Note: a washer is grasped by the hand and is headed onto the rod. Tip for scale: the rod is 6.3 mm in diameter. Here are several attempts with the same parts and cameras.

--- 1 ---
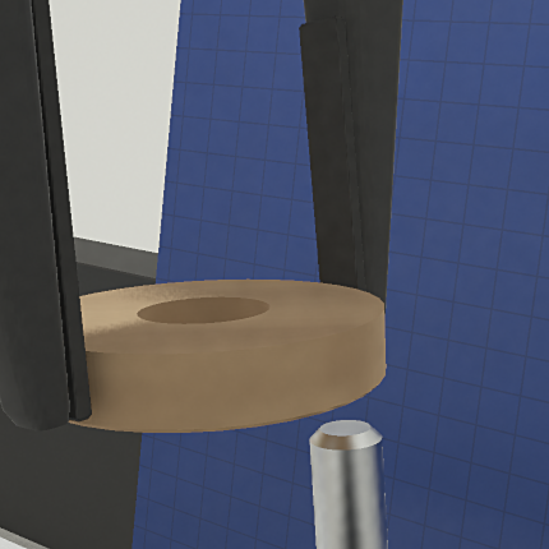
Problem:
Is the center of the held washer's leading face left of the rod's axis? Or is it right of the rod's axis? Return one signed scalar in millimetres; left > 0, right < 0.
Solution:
11.1

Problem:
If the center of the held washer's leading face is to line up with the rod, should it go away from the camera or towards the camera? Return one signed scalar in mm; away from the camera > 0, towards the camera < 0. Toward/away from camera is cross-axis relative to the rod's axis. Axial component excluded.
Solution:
7.0

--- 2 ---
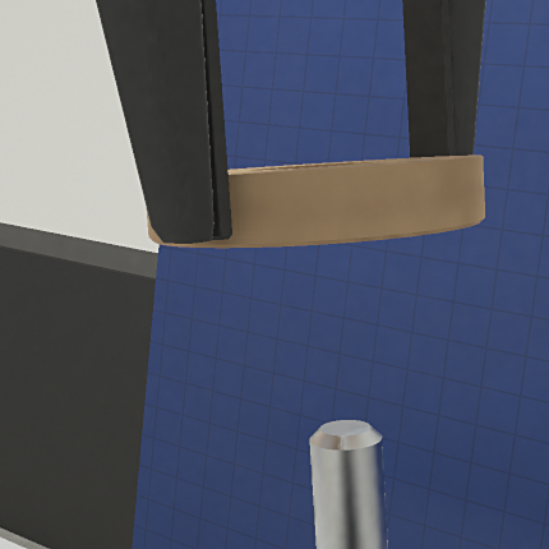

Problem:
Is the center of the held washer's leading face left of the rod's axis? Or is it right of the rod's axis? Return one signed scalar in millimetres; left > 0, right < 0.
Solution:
1.5

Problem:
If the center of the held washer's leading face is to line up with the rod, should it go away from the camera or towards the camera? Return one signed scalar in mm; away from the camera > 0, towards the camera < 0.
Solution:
0.6

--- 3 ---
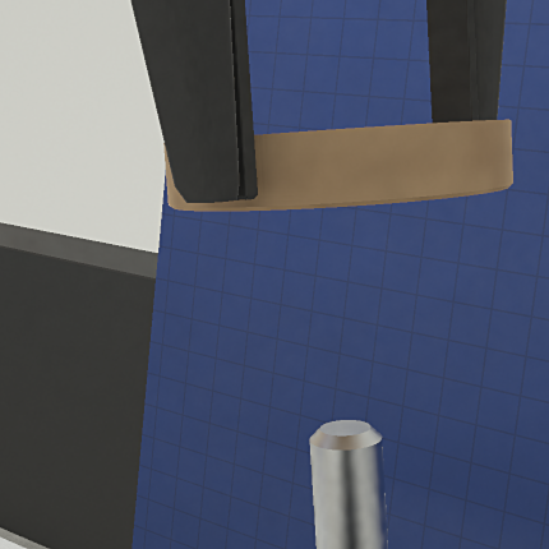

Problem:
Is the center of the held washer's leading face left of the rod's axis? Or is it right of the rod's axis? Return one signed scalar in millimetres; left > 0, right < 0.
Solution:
-0.6

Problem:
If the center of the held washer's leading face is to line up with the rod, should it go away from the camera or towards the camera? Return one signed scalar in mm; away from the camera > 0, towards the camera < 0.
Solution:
1.9

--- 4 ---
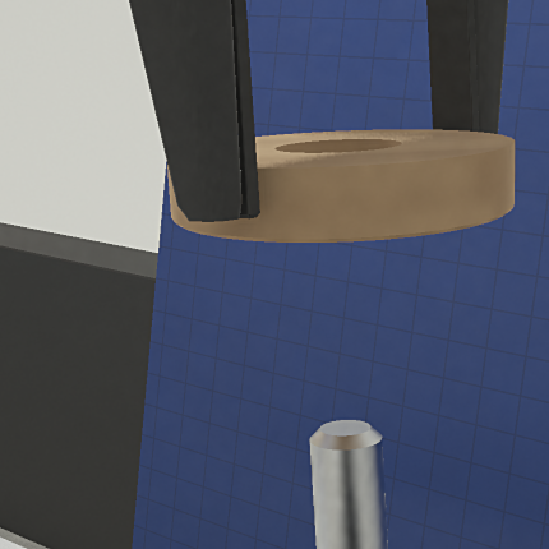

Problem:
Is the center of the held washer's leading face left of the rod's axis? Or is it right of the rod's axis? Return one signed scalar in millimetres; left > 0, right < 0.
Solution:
-0.7

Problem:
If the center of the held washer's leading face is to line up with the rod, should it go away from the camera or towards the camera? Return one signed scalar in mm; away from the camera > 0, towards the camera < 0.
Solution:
1.6

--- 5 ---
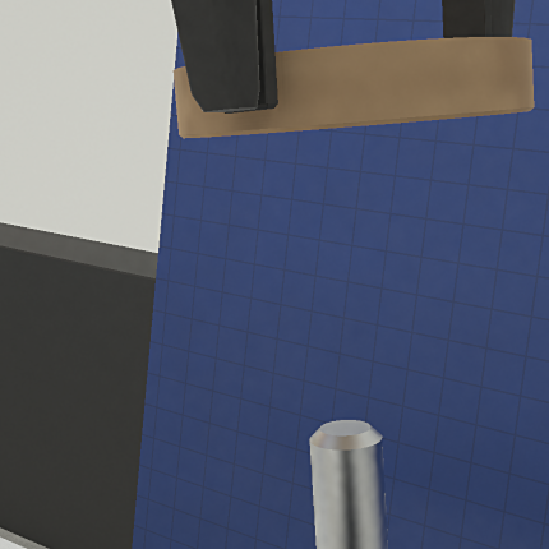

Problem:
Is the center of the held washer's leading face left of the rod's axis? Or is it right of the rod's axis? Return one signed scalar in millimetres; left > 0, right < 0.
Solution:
-2.2

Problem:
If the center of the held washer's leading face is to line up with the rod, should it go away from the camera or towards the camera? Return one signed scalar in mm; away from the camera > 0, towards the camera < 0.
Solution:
3.4

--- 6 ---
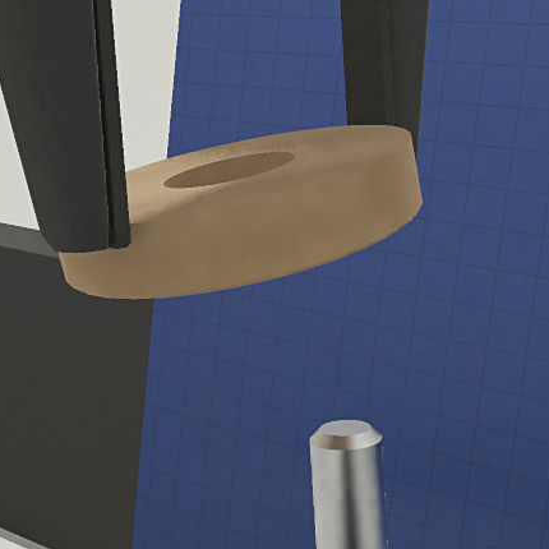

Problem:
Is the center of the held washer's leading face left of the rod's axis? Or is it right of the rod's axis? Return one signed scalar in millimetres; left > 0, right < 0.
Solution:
7.3

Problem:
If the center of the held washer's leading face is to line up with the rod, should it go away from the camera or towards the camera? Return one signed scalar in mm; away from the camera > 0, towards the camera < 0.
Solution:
6.5

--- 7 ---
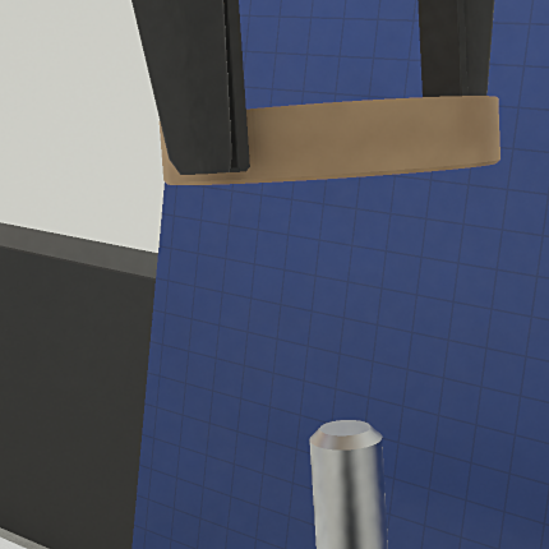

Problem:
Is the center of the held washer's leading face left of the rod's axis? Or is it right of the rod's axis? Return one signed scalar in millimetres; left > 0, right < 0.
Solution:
0.0

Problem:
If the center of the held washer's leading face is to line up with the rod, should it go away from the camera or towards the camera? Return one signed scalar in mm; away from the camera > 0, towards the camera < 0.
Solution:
0.0

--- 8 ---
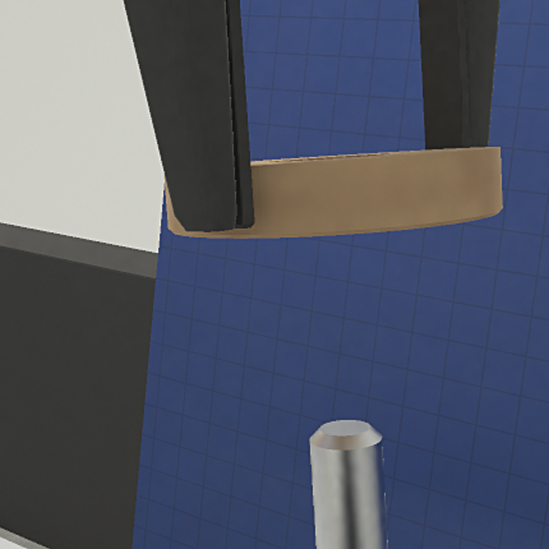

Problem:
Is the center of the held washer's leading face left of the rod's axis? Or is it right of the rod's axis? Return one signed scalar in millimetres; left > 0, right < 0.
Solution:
0.0

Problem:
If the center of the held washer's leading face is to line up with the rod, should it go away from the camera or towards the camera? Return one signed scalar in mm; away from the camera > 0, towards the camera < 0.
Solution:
-0.2
